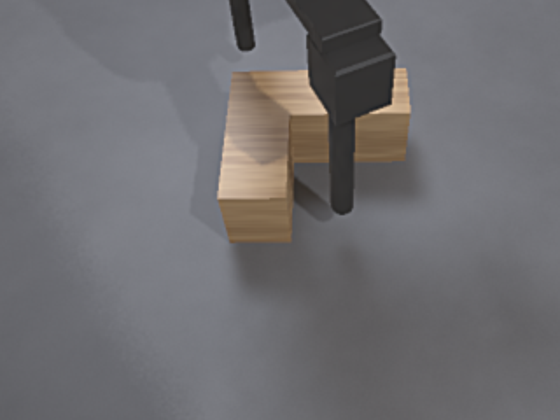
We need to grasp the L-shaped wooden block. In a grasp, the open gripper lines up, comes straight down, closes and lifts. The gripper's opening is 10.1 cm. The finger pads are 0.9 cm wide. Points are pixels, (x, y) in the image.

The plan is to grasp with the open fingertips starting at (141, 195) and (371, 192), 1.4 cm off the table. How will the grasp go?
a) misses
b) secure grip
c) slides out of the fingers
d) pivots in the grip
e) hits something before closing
b
